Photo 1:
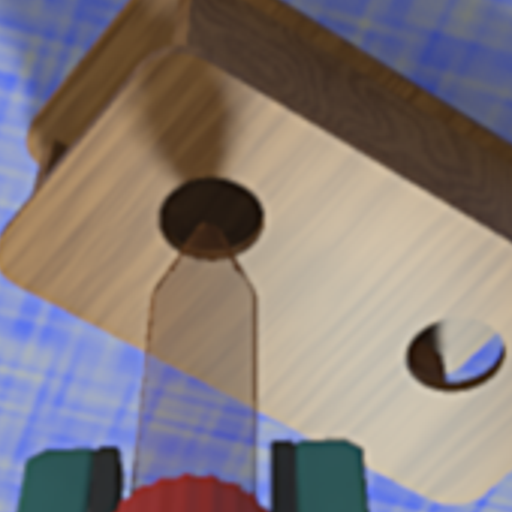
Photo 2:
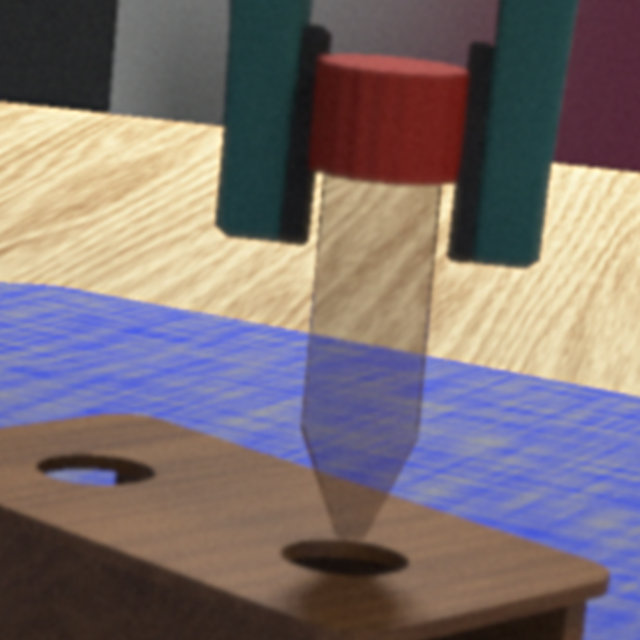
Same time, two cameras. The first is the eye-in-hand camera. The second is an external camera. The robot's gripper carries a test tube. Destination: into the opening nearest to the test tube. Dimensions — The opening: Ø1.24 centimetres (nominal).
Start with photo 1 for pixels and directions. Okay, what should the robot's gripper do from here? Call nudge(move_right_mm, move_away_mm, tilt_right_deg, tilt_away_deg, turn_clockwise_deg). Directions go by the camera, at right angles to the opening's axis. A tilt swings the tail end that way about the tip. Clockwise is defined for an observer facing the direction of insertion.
nudge(0.3, 0.0, 0, 0, 0)
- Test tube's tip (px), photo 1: (208, 233)
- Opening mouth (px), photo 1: (211, 219)
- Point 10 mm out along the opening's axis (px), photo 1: (208, 287)
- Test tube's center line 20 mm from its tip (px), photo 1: (199, 384)
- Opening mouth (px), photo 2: (344, 557)
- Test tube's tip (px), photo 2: (350, 535)
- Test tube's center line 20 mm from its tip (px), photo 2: (369, 329)
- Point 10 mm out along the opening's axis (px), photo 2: (354, 455)
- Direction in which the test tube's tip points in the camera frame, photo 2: [-0.10, 0.99, 0.12]
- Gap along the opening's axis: 2.2 mm
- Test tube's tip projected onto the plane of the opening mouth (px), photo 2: (348, 557)
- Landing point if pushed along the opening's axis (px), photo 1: (208, 219)
